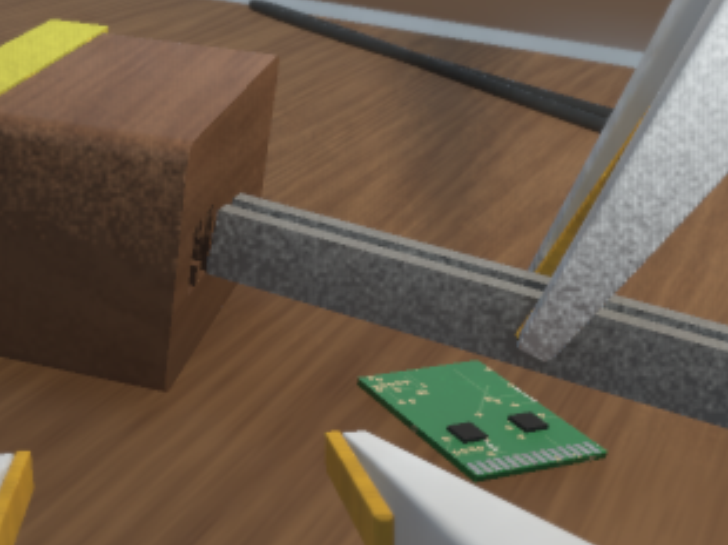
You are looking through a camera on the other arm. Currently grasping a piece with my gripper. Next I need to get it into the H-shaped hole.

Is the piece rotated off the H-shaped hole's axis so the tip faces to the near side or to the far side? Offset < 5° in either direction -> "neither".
neither
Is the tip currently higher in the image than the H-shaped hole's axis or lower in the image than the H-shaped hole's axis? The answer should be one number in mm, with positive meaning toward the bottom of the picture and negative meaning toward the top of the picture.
-3.9
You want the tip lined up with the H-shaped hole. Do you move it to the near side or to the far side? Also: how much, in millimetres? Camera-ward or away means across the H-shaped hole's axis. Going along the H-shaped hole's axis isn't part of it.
far side, 1.5 mm
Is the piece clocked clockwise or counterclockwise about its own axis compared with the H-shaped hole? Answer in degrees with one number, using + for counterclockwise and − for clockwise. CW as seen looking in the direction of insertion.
-2
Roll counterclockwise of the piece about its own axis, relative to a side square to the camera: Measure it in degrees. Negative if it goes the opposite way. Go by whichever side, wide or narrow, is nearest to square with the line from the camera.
20
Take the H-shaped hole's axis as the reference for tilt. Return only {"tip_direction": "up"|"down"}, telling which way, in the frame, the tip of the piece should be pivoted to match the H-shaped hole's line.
{"tip_direction": "down"}
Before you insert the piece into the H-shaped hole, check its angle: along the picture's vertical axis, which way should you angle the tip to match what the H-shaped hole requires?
Down
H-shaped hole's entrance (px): [200, 250]
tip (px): [222, 232]
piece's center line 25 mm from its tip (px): [352, 269]
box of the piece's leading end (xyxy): [204, 192, 239, 272]
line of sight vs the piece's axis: 76°
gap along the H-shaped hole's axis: 3.6 mm
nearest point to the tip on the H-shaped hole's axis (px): [219, 253]
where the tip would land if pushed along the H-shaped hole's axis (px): [203, 229]
